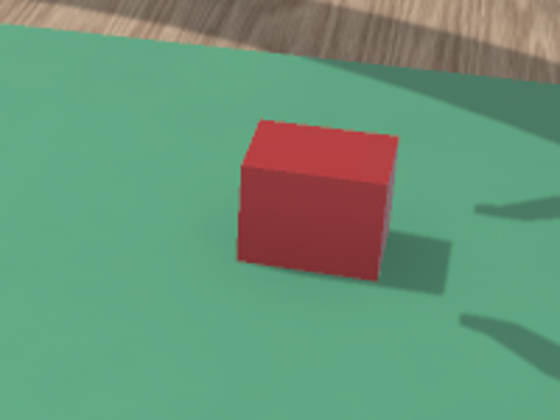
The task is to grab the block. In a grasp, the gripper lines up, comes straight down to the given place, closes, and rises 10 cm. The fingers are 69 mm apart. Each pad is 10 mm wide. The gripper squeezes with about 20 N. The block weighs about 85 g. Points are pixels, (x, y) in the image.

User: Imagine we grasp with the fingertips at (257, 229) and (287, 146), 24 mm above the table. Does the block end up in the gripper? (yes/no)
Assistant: yes
